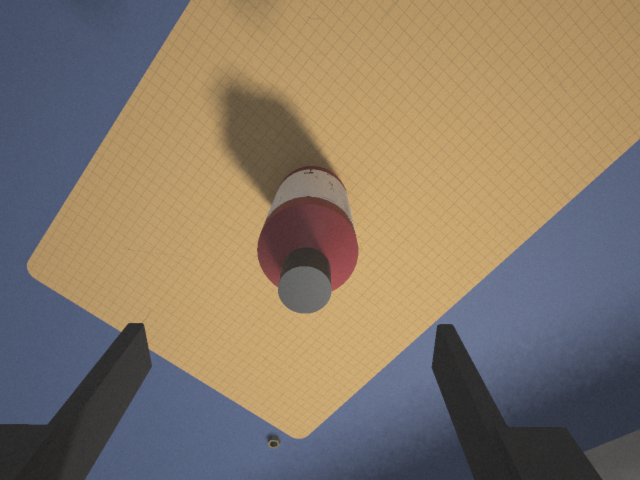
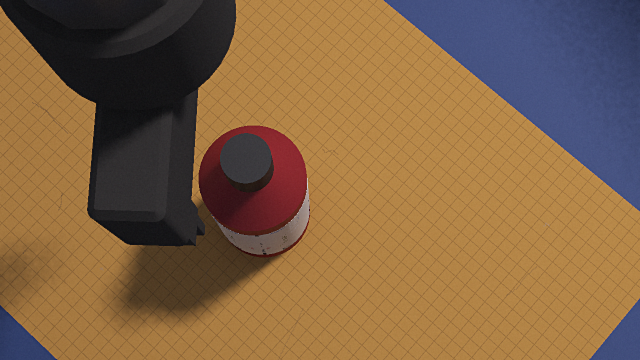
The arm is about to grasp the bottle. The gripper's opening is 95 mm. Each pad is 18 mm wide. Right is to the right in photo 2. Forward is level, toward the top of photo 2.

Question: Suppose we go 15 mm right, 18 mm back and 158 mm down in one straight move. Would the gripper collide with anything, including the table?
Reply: Yes.
